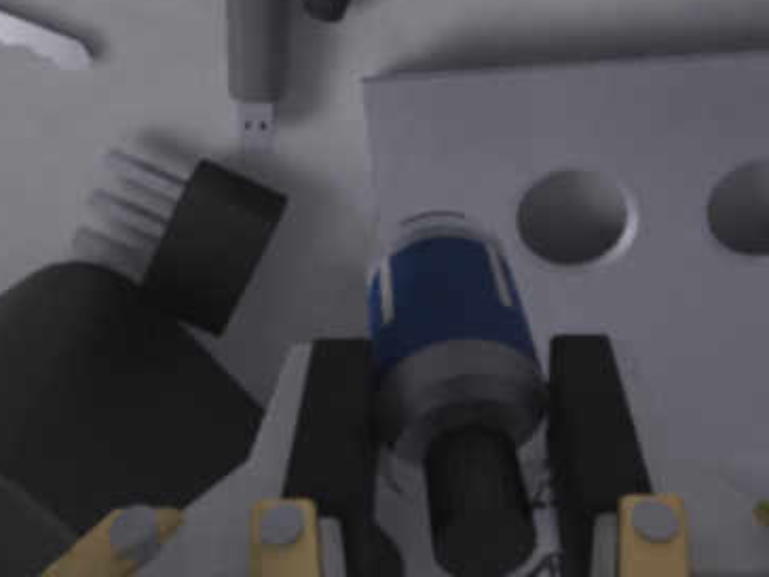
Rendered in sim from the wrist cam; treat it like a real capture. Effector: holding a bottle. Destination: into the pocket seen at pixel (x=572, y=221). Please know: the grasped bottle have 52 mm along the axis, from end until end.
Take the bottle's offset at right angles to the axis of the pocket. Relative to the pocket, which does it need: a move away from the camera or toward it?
away

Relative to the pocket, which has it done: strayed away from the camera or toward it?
toward

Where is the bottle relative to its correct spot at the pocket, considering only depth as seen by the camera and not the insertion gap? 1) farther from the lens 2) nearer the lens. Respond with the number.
2

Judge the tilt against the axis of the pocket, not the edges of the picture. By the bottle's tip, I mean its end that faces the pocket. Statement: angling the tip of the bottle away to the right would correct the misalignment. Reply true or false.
true

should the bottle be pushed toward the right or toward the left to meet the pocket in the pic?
toward the right

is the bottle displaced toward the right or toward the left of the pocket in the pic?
toward the left

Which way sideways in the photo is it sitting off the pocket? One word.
left

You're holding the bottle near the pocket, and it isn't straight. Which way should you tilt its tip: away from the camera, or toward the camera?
away

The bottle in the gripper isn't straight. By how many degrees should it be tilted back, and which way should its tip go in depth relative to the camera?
4°, tip away from the camera

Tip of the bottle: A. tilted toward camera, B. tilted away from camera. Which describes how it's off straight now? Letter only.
A
